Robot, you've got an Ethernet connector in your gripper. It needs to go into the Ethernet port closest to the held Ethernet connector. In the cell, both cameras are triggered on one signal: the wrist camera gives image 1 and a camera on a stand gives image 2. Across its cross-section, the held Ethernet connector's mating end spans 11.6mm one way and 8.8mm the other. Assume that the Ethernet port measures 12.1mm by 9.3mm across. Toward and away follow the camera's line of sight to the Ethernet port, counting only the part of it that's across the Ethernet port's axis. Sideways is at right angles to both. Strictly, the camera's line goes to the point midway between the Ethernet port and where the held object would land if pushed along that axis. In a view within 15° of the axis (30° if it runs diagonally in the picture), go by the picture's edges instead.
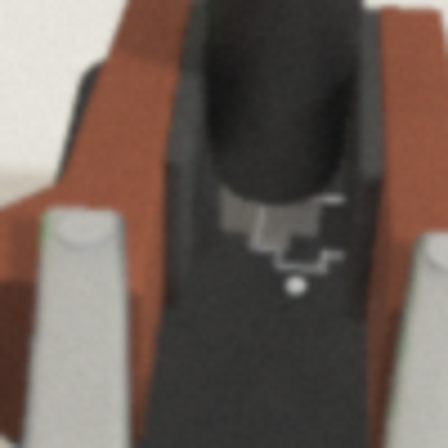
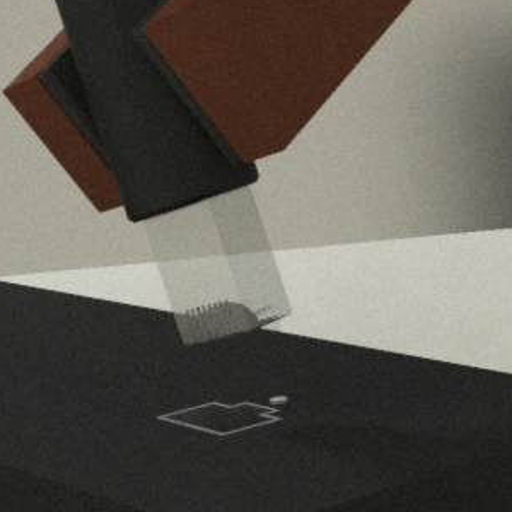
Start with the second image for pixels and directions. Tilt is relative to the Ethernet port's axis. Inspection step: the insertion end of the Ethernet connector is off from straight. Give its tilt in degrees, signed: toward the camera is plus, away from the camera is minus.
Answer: 7°
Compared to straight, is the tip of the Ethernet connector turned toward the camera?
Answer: Yes
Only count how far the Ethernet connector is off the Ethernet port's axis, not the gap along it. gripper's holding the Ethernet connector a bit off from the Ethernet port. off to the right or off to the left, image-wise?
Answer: to the right
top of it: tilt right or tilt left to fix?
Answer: right
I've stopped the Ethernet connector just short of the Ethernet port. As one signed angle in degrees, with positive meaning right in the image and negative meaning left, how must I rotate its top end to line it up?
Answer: 13°
